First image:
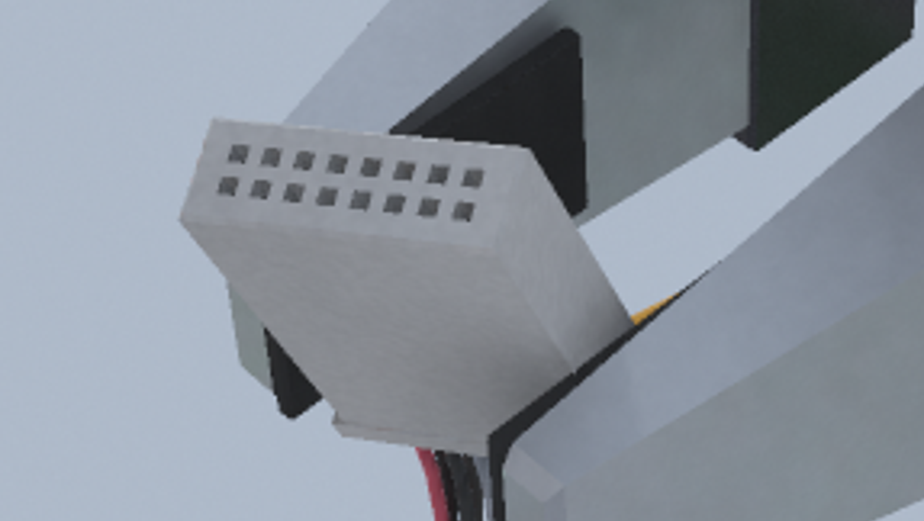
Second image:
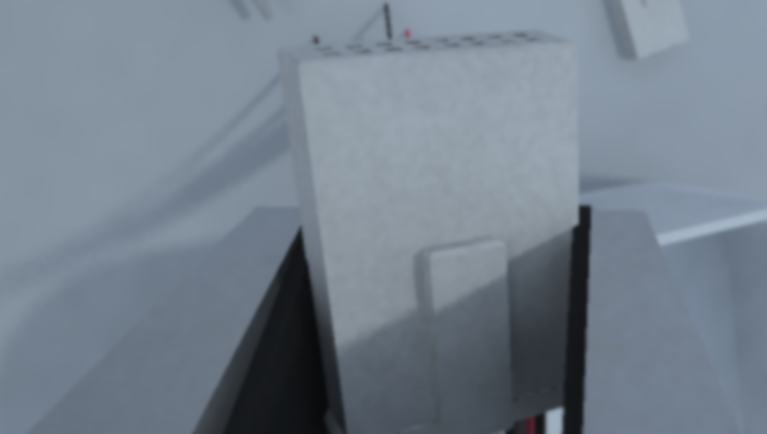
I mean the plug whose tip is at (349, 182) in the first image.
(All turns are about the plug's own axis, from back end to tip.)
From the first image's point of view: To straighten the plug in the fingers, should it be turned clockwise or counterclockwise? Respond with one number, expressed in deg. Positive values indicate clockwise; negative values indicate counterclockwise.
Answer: 30
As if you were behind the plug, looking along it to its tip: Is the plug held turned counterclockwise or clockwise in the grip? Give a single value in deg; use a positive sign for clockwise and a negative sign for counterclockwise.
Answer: 30
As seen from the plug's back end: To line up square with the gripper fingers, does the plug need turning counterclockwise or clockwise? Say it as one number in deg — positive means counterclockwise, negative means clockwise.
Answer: 30
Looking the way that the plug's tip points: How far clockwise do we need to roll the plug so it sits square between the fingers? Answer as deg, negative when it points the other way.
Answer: -30
